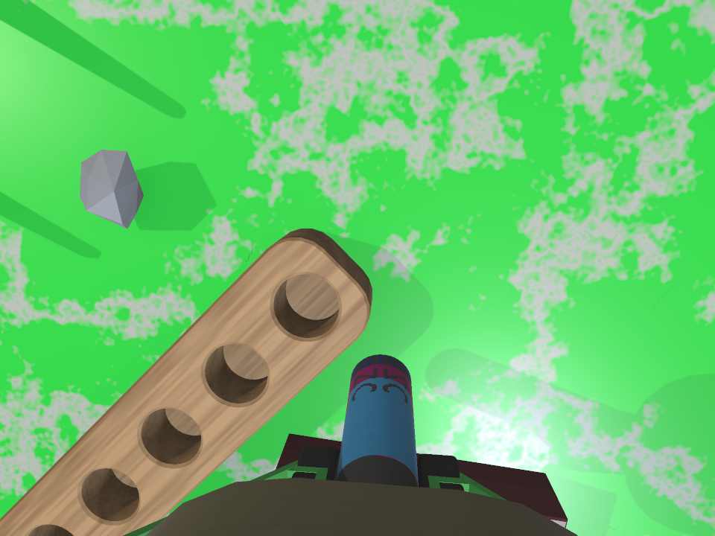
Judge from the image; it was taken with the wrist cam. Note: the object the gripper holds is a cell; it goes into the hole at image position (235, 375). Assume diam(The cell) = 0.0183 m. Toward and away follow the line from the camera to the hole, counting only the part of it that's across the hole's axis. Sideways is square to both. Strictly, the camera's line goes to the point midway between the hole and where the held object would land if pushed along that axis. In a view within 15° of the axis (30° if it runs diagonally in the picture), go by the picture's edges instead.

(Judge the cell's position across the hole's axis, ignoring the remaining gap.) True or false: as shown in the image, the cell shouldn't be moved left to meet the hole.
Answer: False

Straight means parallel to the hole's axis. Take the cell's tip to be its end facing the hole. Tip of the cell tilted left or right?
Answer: Left

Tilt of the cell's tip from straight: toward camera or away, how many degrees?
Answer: Toward, 6.0°

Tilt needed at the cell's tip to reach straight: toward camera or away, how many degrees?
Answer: Away, 6.0°

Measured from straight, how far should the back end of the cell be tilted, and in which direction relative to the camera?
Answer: 6.0°, toward the camera

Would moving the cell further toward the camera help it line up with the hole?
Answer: No
